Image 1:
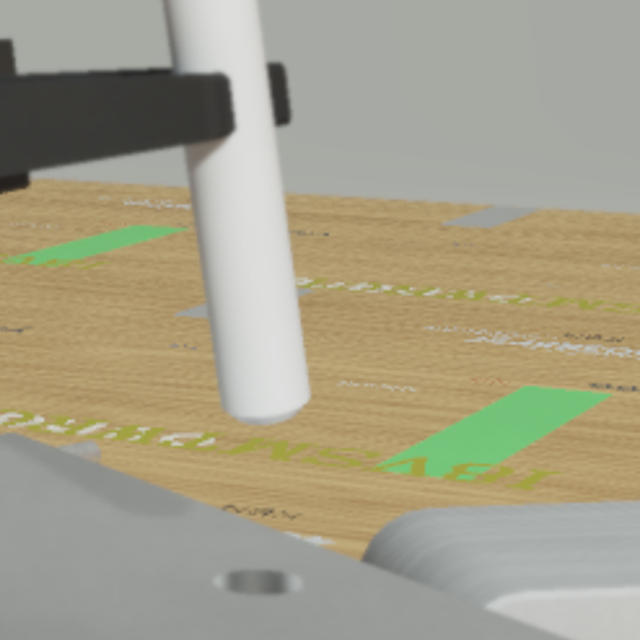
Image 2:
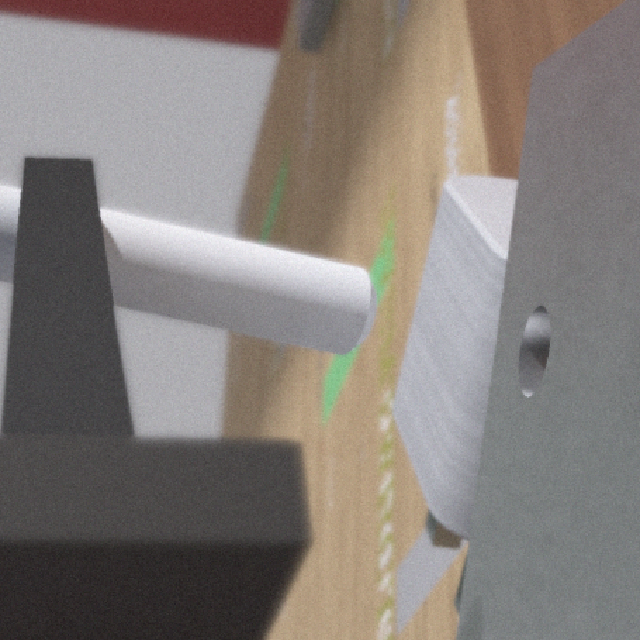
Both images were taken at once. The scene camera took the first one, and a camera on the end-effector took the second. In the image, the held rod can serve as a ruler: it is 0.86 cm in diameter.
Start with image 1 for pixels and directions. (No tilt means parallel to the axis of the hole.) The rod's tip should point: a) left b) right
a

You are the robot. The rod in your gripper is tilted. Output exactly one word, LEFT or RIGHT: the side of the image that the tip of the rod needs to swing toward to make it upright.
LEFT

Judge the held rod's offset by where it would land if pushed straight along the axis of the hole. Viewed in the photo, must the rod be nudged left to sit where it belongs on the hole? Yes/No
Yes

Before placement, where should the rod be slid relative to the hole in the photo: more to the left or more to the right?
It should be slid more to the left.

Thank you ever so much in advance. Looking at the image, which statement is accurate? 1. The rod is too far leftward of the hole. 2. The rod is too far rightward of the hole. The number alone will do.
2

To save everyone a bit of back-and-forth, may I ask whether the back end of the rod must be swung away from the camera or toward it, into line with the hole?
Away

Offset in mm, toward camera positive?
1.0 mm

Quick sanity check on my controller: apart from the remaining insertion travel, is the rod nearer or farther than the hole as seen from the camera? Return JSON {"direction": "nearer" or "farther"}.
{"direction": "nearer"}

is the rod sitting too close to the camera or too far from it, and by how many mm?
too close to the camera, 1.0 mm
